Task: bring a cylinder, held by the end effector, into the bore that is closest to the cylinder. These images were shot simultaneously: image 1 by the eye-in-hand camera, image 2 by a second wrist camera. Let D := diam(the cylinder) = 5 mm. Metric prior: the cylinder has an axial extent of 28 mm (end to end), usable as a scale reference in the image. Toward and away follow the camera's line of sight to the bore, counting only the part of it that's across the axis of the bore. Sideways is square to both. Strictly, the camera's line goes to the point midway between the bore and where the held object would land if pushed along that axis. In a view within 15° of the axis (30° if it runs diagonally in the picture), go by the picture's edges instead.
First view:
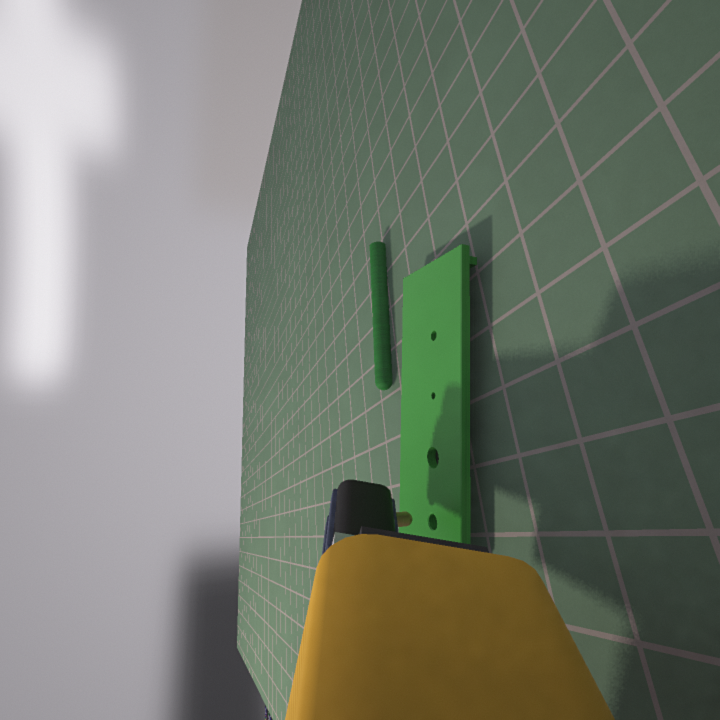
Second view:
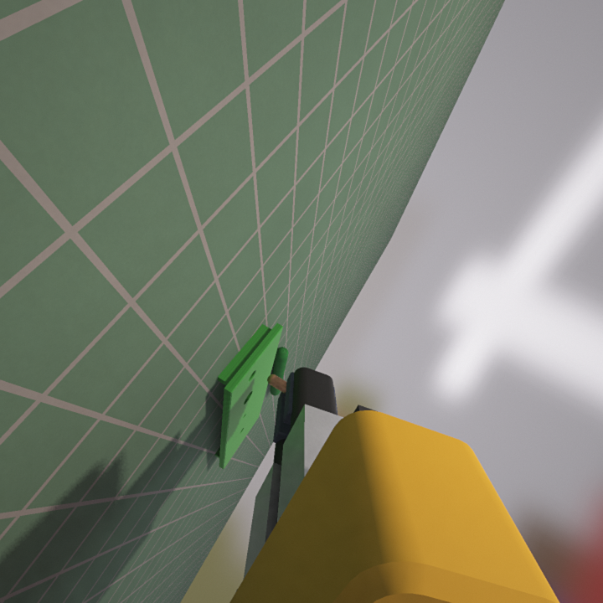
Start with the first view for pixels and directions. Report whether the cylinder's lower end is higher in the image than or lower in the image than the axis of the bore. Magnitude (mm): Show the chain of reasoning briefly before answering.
Tip at [411, 518], bore at [432, 521]
Gap along the axis ≈ 6.2 mm
Pushed straight in, it lands at [426, 517]
Its miss has a component of 5.3 px toward the top of the picture
Scale that way ≈ 2.96 px/mm
Offset = 5.3 / 2.96 = 1.8 mm
Final answer: 1.8 mm higher
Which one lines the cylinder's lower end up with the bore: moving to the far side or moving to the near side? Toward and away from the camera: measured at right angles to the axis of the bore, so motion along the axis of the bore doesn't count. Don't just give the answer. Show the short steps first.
The first view: tip at [411, 518], bore at [432, 521]
The second view: tip at [268, 377], bore at [252, 376]
Let g be the gap along the axis, d the offset away from the first view's camera, and s the offset downward in the first view
s ≈ -1.8 mm
In the first view it looks 7.3 mm out along the axis: 0.85 g + 0.53 d = 7.3
In the second view it looks -3.5 mm across the axis (down is positive): -0.99 d - 0.17 s = -3.5
Solving: g = 6.2 mm, d = 3.8 mm
Final answer: near side
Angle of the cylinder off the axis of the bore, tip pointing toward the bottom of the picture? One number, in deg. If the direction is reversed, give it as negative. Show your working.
Tip at [411, 518]
10 mm back along its center line: [386, 520]
If it were straight, that would be at [386, 520]
The difference has a component of 0.0 px toward the bottom of the picture
At about 3.03 px/mm, that's 0.0 / 3.03 = 0.0 mm
Its tail end leans asin(0.0 / 10) = 0° that way
Final answer: 0
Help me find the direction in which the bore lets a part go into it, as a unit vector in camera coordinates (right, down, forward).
[0.92, 0.07, 0.38]
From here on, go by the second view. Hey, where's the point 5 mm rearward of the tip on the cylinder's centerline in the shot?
[277, 382]
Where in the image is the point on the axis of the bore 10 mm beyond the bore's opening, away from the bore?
[270, 387]
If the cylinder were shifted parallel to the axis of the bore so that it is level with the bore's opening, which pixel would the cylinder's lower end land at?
[257, 370]
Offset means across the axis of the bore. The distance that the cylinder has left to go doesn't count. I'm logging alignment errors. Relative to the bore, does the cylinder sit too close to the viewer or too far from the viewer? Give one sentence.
It sits too far from the viewer.
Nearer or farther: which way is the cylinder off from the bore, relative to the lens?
Farther
